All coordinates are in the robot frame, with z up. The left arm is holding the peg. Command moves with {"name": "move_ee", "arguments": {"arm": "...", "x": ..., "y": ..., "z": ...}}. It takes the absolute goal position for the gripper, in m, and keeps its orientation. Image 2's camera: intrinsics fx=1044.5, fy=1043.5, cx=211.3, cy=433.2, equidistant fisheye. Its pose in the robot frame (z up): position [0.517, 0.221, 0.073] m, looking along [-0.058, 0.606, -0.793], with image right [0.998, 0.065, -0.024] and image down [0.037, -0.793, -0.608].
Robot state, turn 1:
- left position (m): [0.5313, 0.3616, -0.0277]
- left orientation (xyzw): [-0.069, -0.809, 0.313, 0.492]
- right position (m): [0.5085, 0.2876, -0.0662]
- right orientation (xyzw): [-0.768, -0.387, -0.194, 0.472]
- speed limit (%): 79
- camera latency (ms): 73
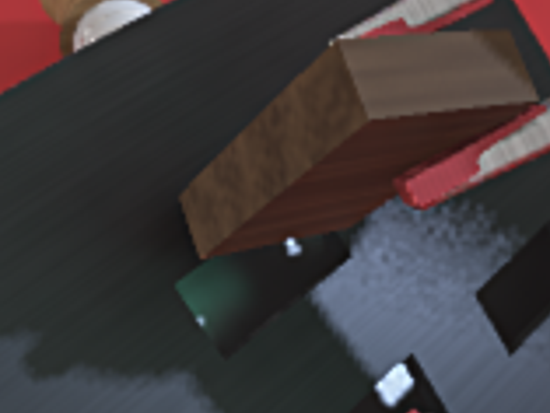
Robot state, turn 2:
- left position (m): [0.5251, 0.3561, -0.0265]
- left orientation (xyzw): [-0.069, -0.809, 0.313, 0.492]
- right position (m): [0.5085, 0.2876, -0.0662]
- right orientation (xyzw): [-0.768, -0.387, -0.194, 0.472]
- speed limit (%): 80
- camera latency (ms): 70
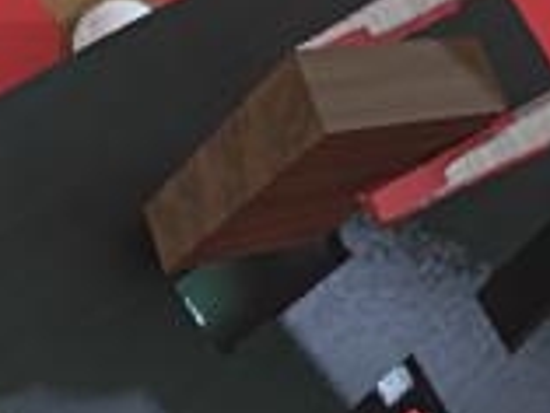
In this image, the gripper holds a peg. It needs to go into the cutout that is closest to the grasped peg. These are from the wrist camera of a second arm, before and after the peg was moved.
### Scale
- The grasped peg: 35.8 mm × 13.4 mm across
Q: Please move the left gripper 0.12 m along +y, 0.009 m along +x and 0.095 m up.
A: {"name": "move_ee", "arguments": {"arm": "left", "x": 0.5341, "y": 0.4761, "z": 0.0685}}
